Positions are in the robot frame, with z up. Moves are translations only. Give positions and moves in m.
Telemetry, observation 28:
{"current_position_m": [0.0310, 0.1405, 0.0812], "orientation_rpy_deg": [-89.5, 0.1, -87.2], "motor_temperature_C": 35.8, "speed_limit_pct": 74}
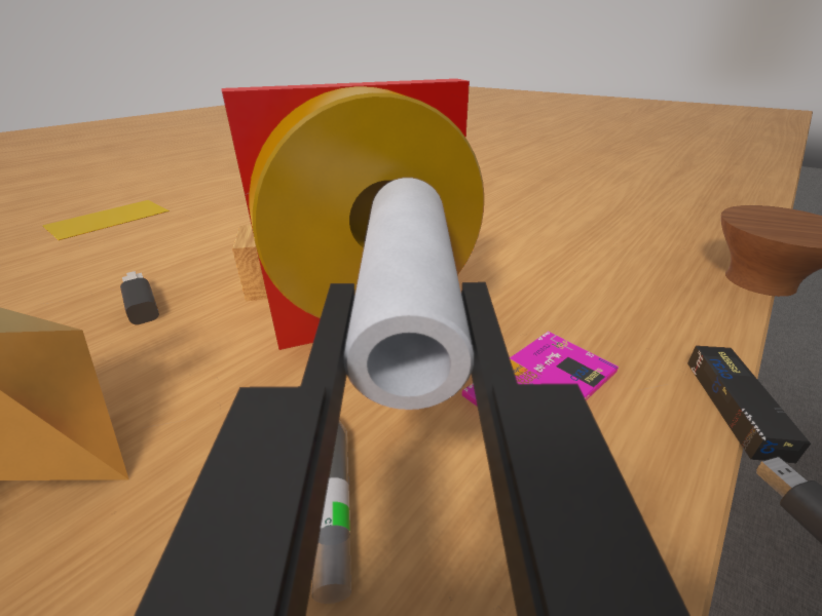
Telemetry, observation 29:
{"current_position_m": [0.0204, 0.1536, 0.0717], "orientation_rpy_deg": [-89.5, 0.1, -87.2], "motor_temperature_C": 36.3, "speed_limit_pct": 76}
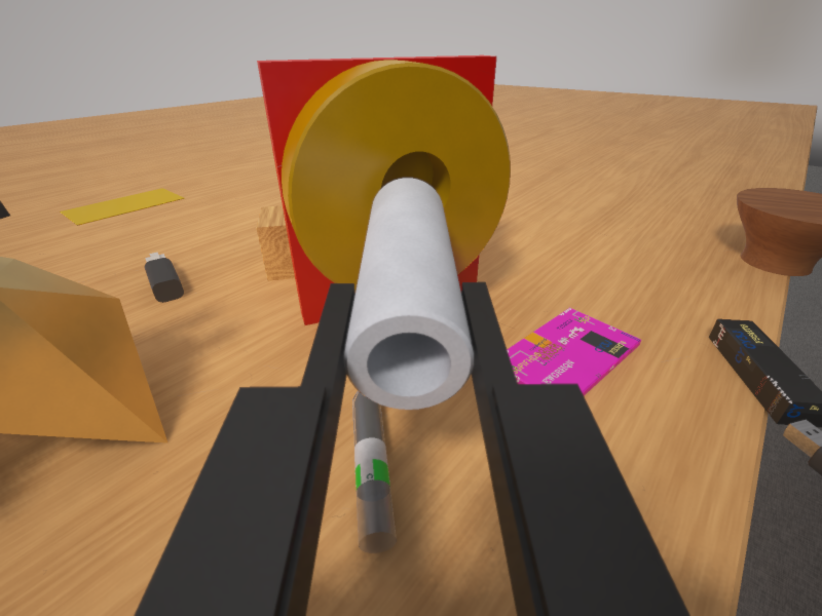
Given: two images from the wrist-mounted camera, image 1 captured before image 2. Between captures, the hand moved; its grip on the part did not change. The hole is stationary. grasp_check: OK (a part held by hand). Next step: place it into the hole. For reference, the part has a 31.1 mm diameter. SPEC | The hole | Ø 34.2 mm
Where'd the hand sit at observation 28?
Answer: [0.0310, 0.1405, 0.0812]
